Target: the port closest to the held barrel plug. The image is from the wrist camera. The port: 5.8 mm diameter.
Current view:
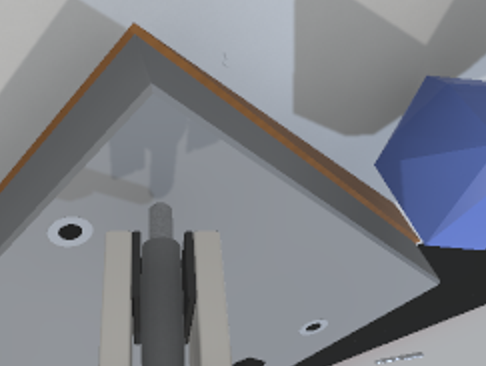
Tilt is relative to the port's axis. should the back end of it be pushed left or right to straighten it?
right
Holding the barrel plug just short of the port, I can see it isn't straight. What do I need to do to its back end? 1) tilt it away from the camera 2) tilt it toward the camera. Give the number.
2
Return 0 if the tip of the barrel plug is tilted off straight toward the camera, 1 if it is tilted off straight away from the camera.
0
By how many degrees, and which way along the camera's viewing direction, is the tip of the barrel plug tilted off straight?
6° toward the camera
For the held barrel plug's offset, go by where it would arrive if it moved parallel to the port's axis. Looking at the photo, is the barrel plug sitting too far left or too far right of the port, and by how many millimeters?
Too far right, 22 mm
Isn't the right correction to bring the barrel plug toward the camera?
No
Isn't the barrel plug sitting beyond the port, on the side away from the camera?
No
